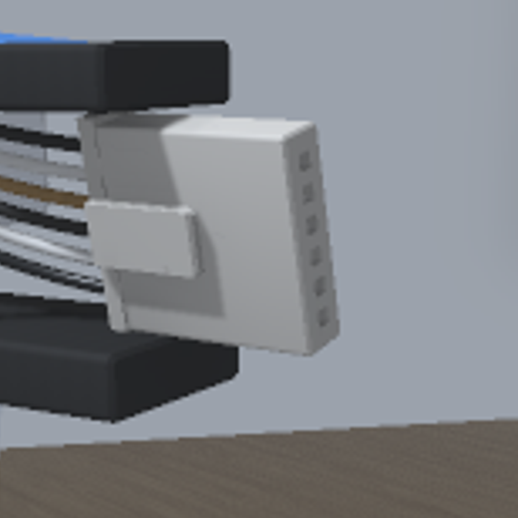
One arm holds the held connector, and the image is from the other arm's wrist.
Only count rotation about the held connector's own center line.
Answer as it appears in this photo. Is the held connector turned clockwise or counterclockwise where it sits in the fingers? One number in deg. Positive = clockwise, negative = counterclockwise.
-12
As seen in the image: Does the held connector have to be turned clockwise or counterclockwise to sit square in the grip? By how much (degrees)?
Clockwise, 12°
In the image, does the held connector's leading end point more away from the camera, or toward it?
Toward
